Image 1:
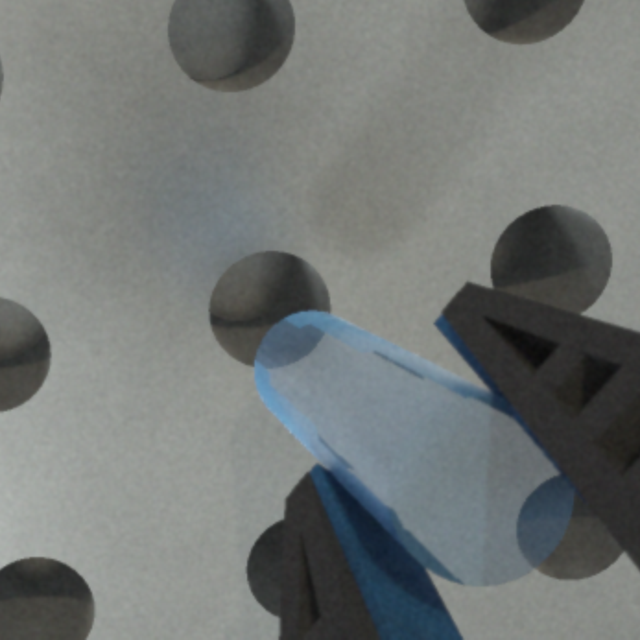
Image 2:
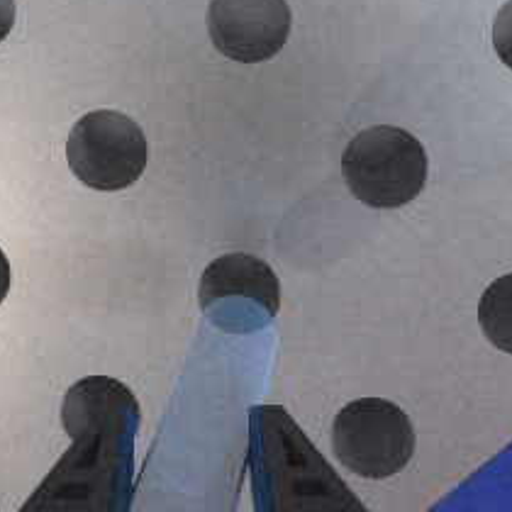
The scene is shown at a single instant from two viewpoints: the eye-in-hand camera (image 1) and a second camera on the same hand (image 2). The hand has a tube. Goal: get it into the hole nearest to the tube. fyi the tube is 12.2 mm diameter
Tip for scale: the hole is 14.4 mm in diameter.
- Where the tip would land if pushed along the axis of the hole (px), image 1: [277, 323]
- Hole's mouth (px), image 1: [269, 310]
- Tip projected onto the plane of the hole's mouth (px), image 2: [243, 284]
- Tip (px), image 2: [239, 328]
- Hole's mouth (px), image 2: [239, 293]
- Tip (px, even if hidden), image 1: [310, 368]
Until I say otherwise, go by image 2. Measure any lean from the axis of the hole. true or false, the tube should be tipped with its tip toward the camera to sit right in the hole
false
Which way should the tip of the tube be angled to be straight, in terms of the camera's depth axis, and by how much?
Away from the camera, 5°
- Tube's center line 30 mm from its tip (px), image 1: [425, 451]
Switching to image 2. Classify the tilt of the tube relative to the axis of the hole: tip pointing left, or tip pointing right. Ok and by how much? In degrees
Right, 8 degrees
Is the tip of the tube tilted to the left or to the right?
The tip is tilted to the right.
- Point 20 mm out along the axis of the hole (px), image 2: [232, 360]
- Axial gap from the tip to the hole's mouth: 14.3 mm
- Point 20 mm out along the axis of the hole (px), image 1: [315, 373]
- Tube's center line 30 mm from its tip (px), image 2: [192, 477]
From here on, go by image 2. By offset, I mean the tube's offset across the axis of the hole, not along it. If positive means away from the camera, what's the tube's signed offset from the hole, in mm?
-1.8 mm
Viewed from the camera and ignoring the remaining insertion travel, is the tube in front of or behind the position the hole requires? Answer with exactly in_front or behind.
in_front
